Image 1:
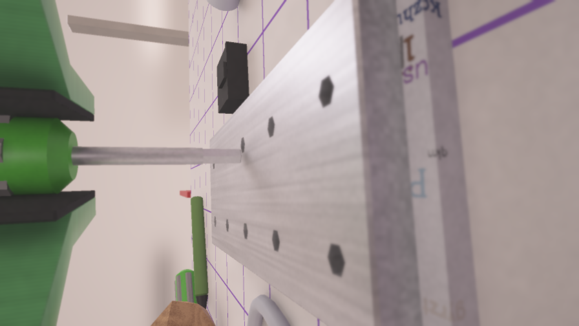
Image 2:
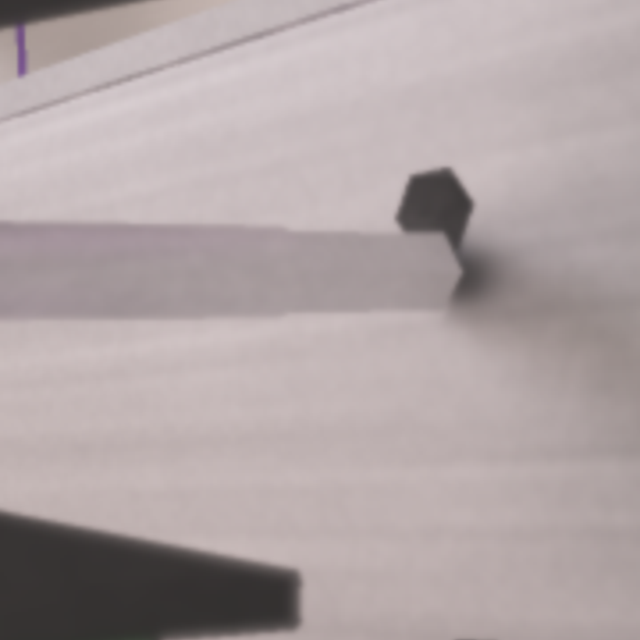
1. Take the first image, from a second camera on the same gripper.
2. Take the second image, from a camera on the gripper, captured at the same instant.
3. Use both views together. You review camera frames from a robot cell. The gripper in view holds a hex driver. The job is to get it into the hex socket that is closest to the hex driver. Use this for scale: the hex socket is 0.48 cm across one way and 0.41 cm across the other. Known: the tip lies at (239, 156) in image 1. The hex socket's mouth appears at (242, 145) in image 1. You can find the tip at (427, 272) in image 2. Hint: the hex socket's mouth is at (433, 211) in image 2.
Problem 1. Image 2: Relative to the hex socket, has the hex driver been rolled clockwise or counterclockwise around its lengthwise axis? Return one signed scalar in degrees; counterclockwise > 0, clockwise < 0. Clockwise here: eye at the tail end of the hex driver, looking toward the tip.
-7
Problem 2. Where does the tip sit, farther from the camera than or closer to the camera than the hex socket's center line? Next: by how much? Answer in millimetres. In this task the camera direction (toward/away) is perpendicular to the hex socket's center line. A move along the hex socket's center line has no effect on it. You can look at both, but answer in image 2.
1 mm closer
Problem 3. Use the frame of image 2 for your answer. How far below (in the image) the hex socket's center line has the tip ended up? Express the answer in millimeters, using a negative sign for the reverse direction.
3
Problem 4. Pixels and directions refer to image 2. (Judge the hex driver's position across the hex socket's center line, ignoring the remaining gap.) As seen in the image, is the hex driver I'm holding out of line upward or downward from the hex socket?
downward
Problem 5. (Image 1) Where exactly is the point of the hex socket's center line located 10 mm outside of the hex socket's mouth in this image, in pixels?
(205, 144)
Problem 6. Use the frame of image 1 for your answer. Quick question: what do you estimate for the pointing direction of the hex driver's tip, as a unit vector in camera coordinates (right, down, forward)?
[0.93, -0.01, 0.38]
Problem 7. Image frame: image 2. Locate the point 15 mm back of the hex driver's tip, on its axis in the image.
(189, 271)
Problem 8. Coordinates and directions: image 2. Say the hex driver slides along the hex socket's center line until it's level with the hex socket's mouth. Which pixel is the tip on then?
(440, 272)
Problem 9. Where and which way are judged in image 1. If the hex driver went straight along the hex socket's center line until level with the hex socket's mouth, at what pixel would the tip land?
(243, 156)
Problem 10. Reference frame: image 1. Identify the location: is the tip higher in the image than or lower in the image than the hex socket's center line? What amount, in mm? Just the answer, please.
3 mm lower
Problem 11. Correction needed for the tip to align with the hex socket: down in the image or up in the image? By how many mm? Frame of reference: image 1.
3 mm up
